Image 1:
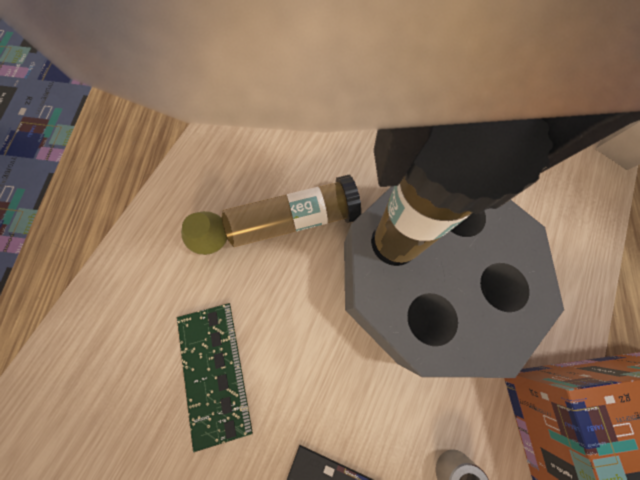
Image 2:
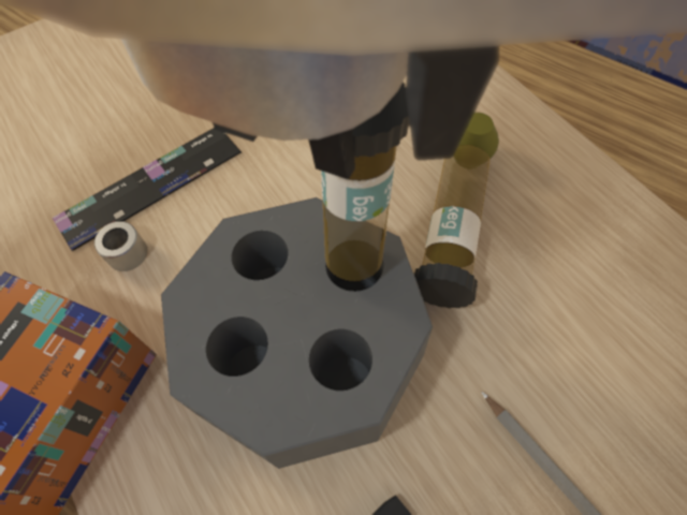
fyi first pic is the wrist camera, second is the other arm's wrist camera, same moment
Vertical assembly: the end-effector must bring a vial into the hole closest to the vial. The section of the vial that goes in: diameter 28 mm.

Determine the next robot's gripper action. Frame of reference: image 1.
Swing the vial's top 5° right, pivoting on its lower end. Then push it straight in.
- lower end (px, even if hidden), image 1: (399, 239)
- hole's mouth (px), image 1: (394, 242)
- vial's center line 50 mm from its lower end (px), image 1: (424, 205)
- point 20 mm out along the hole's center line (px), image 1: (405, 232)
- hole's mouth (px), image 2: (354, 265)
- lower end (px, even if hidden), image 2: (353, 257)
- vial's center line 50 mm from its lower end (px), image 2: (356, 188)
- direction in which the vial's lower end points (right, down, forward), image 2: [-0.01, 0.55, 0.83]
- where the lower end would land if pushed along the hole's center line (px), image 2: (354, 265)
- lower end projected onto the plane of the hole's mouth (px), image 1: (395, 242)
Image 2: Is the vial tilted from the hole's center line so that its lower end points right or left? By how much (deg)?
left, 3°
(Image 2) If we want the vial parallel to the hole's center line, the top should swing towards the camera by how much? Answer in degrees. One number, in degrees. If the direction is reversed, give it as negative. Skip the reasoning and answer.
5
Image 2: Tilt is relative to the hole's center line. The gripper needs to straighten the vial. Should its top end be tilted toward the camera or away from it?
toward
